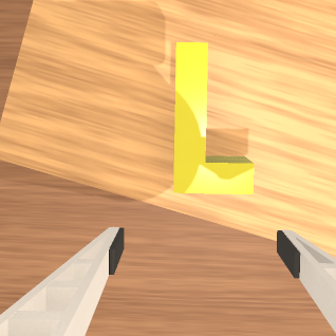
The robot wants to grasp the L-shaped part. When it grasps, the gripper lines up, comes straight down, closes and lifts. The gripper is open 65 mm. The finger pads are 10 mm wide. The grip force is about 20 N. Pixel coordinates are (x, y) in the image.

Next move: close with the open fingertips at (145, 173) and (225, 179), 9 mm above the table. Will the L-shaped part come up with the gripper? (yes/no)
no
